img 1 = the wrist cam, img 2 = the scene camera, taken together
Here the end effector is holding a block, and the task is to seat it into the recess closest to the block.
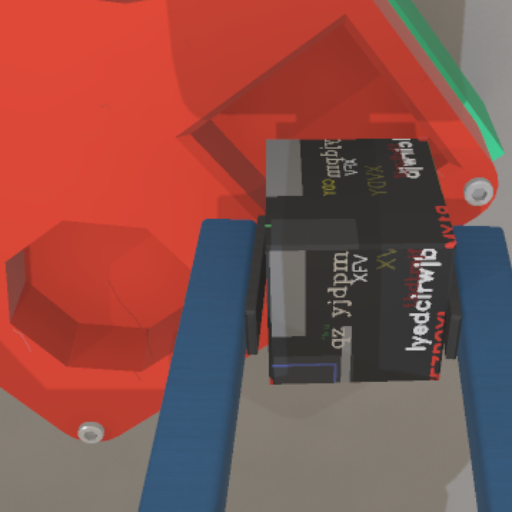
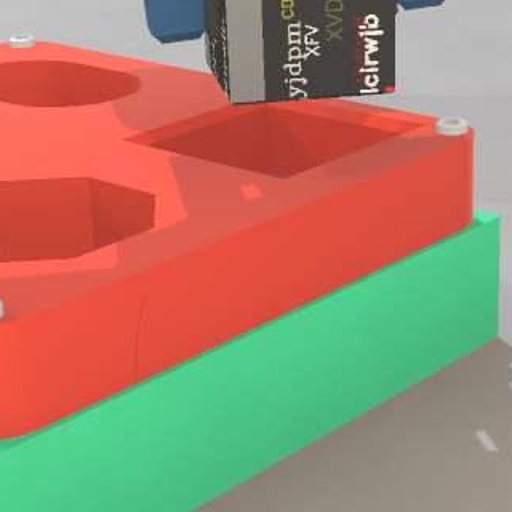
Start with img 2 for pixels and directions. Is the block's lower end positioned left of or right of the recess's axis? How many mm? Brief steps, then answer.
Leading end at (297, 78), recess at (274, 132)
Gap along the axis ≈ 10.9 mm
Pushed straight in, it lands at (299, 137)
Its miss has a component of 25.0 px right
Scale that way ≈ 5.48 px/mm
Offset = 25.0 / 5.48 = 4.6 mm
Answer: Right, 4.6 mm

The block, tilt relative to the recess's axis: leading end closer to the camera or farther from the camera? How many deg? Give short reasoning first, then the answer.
Leading end at (297, 78)
10 mm back along its center line: (295, 22)
If it were straight, that would be at (295, 22)
The difference has a component of 0.2 px closer to the camera
At about 1.23 px/mm, that's 0.2 / 1.23 = 0.2 mm
Its tail end leans asin(0.2 / 10) = 1° that way, so its leading end points farther from the camera
Answer: Farther, 1 degree

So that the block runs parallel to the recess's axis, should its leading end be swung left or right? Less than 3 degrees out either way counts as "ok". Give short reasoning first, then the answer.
Leading end at (297, 78)
10 mm back along its center line: (295, 22)
If it were straight, that would be at (295, 22)
The difference has a component of 0.3 px right
At about 5.69 px/mm, that's 0.3 / 5.69 = 0.1 mm
Its tail end leans asin(0.1 / 10) = 1° that way, so its leading end points left
Answer: ok

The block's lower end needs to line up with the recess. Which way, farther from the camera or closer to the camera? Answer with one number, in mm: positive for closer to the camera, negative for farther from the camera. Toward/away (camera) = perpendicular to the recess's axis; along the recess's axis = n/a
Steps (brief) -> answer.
Img 2: leading end at (297, 78), recess at (274, 132)
Img 1: leading end at (344, 204), recess at (322, 153)
Let g be the gap along the axis, d the offset away from img 2's camera, and s the offset to the right in img 2
s ≈ 4.6 mm
In img 2 it looks 9.3 mm out along the axis: 0.96 g + 0.28 d = 9.3
In img 1 it looks 9.9 mm out along the axis: 0.49 g - 0.84 d + 0.23 s = 9.9
Solving: g = 10.9 mm, d = -4.2 mm
Answer: -4.2
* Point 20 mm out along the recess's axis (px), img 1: (327, 209)
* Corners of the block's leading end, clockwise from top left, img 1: (269, 140), (423, 140), (412, 262), (272, 264)
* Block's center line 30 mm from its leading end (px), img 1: (356, 307)
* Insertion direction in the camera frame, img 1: [-0.07, -0.59, 0.80]
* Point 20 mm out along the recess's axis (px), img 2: (269, 23)
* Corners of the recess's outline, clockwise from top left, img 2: (134, 139), (267, 96), (412, 125), (283, 174)
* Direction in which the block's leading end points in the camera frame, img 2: [0.01, 0.90, 0.44]
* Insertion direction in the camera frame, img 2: [0.02, 0.90, 0.43]
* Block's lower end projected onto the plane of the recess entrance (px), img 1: (341, 175)

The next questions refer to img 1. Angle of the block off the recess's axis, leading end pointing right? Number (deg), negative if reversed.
0
